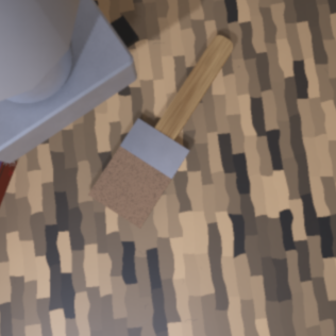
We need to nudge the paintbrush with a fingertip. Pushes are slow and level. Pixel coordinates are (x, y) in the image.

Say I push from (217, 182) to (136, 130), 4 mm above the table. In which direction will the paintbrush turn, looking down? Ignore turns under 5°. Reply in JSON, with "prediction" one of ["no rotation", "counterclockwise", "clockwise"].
{"prediction": "clockwise"}
